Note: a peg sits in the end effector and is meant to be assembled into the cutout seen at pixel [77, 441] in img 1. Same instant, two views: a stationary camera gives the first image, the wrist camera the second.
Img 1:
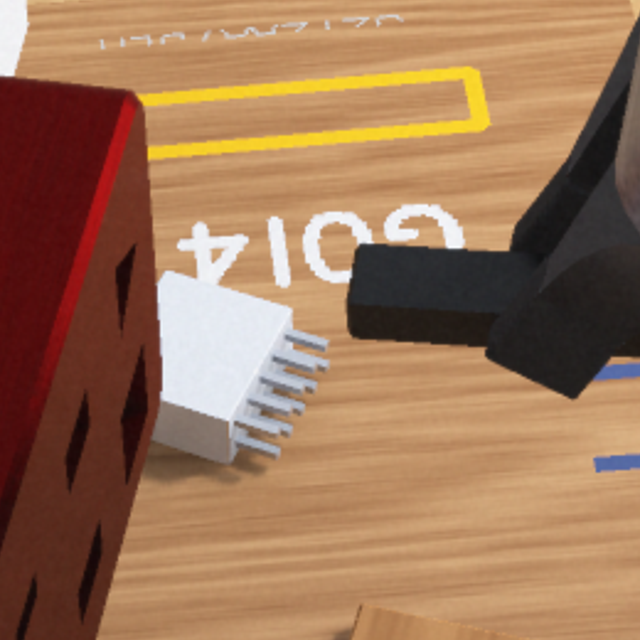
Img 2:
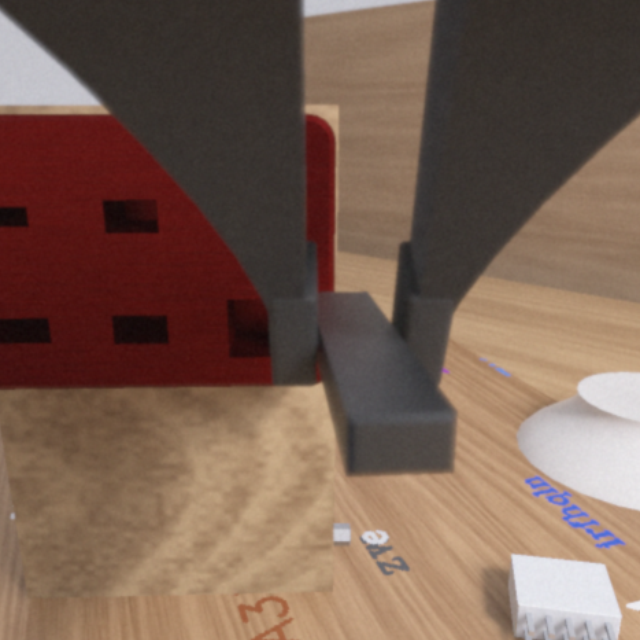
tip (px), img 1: [351, 290]
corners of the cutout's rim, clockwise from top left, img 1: [86, 386], [90, 425], [69, 496], [65, 458]
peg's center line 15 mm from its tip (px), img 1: [467, 297]
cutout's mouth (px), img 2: [130, 216]
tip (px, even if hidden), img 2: [337, 308]
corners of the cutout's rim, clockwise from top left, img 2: [101, 199], [156, 199], [159, 233], [105, 233]
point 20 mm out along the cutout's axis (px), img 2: [107, 231]
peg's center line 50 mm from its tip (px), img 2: [381, 403]
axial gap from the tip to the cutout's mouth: 26.0 mm
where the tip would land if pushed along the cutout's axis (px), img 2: [329, 277]
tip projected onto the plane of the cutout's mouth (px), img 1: [155, 265]
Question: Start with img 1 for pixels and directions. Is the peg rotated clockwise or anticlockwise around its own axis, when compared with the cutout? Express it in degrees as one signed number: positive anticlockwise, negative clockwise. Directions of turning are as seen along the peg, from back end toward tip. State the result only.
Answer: 0.0
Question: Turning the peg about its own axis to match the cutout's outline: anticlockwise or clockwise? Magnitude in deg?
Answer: 0.0°
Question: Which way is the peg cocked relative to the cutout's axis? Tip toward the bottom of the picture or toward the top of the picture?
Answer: down
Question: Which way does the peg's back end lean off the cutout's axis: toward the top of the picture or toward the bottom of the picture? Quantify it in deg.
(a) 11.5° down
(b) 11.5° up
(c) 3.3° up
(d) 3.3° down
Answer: c
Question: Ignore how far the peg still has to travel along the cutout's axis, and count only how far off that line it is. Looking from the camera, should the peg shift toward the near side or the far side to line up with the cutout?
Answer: Near side
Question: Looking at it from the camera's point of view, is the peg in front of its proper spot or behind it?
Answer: behind
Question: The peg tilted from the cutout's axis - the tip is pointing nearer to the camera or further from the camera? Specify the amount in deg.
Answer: further, 0.7°
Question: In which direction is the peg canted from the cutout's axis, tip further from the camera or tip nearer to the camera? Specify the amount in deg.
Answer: further, 0.7°
